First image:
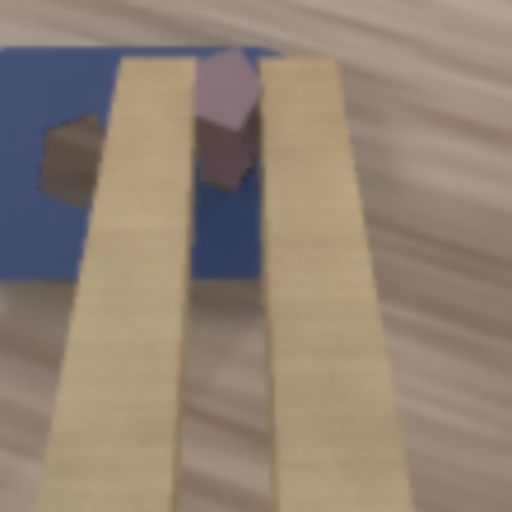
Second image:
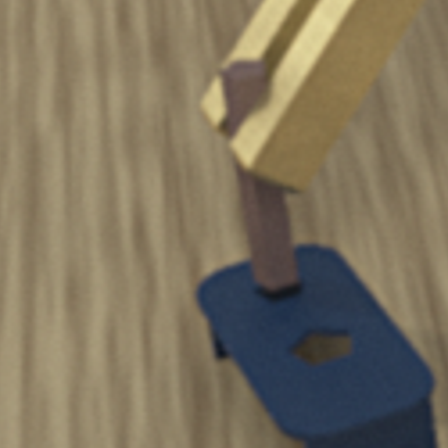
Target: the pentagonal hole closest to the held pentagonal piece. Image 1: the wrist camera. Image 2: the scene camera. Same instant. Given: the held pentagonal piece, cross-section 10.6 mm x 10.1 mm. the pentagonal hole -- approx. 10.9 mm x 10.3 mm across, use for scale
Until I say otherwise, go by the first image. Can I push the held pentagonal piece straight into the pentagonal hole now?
Yes. It's lined up and straight, so slide it straight in.
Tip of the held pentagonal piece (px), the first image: (225, 155)
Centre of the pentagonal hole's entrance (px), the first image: (225, 158)
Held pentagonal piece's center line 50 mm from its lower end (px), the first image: (225, 94)
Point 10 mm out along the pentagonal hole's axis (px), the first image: (225, 148)
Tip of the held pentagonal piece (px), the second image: (278, 276)
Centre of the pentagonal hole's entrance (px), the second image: (280, 288)
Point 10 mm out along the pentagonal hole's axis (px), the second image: (274, 251)
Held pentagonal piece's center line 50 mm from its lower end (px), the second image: (246, 87)
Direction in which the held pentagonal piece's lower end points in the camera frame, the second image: [0.10, 0.89, 0.45]
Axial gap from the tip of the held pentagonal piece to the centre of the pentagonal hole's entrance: 3 mm
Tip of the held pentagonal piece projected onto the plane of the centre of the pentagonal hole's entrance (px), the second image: (280, 288)
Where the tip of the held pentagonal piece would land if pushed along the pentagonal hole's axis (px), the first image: (225, 158)
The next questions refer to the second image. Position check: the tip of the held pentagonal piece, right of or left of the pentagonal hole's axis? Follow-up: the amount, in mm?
0 mm
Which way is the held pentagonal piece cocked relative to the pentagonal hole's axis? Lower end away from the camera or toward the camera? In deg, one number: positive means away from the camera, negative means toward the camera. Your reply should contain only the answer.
0
